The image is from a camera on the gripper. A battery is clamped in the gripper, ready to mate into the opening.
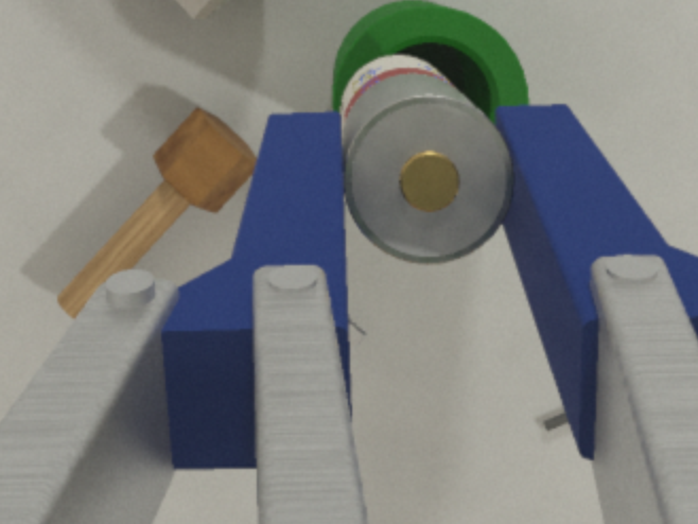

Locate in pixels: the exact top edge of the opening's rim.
[430, 42]
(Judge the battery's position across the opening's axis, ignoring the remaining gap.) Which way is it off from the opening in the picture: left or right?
Left
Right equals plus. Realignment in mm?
6.9 mm
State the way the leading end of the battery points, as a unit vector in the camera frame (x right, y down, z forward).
[0.02, -0.04, 1.00]
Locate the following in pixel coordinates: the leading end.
[397, 112]
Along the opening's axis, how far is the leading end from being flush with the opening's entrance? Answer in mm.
Can't tell exactly from nearly end-on: roughly 0 to 17 mm. A side view would help.
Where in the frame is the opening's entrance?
[430, 104]
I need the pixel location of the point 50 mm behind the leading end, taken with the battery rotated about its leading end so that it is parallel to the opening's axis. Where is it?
[417, 154]
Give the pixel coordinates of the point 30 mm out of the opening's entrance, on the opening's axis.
[445, 124]
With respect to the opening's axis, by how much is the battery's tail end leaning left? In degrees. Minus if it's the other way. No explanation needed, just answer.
0
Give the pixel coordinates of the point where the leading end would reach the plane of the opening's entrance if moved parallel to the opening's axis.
[394, 105]
